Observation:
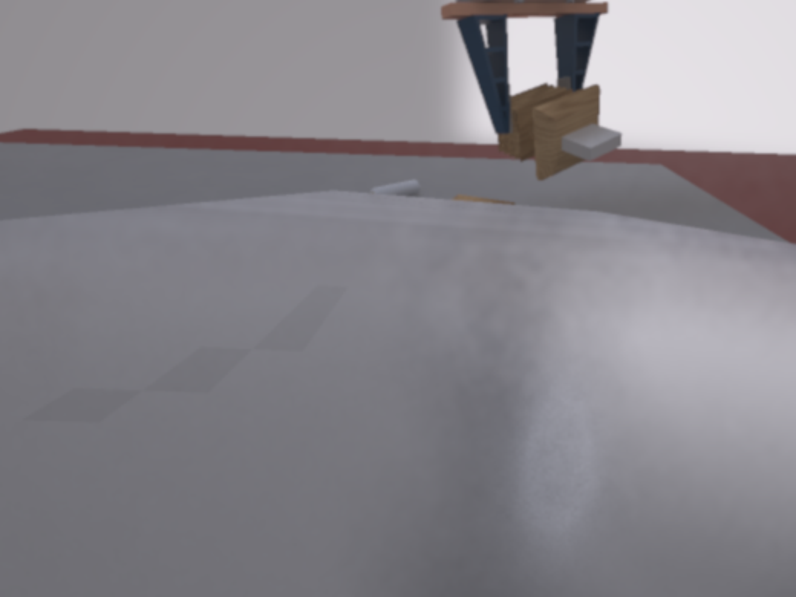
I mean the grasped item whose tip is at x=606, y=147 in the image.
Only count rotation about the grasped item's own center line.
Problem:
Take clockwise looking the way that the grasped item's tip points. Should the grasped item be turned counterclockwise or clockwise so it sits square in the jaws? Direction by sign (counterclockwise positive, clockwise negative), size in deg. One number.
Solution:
11
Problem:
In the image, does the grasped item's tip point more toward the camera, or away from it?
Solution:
toward
